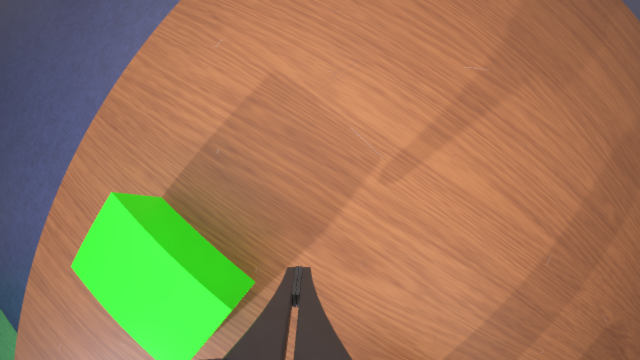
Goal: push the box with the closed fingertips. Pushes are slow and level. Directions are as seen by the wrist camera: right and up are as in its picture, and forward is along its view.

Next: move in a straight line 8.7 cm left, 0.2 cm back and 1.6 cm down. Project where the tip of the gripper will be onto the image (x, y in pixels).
(159, 288)

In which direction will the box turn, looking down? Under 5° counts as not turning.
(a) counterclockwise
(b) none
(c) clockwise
c

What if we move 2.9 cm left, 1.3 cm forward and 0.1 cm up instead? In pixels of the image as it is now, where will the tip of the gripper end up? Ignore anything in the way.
(253, 262)

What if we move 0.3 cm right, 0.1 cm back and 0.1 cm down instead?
(304, 274)

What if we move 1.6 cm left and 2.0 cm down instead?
(272, 303)

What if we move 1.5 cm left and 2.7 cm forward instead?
(278, 258)

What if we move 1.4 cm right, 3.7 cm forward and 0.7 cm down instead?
(324, 264)

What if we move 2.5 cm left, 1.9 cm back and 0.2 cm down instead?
(247, 284)
